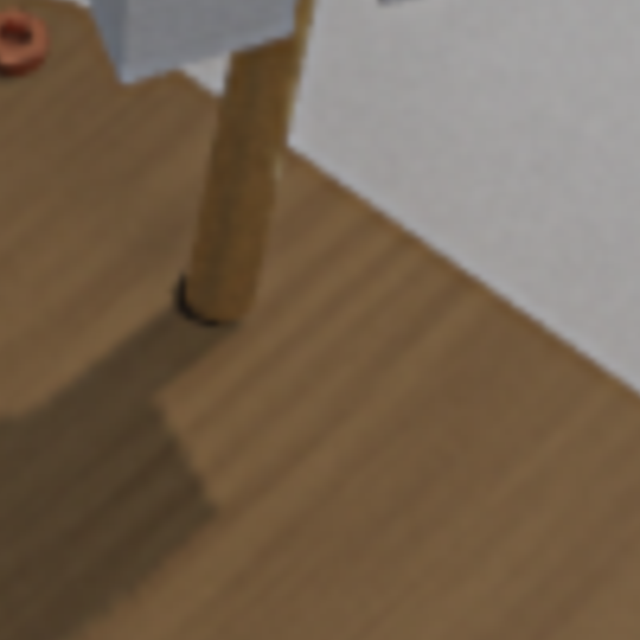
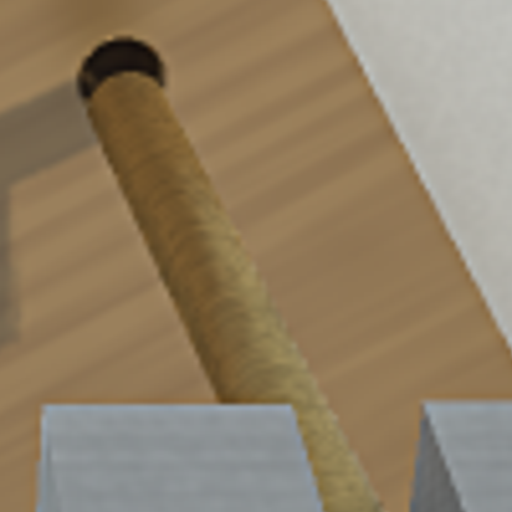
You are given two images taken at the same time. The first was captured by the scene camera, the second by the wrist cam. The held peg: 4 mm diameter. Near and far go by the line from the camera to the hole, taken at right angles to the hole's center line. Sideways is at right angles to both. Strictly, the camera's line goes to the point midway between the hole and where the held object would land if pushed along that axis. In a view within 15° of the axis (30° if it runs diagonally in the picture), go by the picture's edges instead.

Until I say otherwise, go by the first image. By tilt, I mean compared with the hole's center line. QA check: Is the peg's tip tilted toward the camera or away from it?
The tip is tilted 1.5° away from the camera.

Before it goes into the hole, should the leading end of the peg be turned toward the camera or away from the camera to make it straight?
toward

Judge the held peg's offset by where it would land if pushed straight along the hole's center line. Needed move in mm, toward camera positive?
-0.9 mm

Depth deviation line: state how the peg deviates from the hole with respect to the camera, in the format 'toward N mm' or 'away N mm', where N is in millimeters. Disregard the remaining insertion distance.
toward 0.9 mm

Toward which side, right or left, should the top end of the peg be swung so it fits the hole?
left
